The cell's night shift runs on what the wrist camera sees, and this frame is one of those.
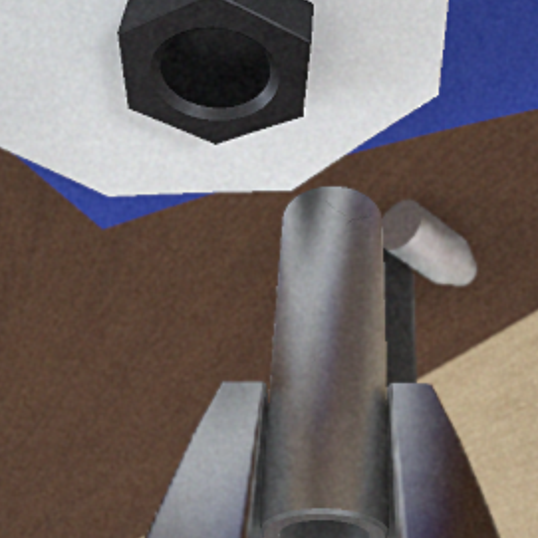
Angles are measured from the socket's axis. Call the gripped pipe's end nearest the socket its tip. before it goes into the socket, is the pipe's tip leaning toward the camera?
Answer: no
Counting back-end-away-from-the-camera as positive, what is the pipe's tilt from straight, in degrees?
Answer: -8 degrees
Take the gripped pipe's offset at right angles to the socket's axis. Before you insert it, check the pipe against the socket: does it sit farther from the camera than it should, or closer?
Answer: Farther
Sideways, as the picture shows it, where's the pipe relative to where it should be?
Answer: Too far right
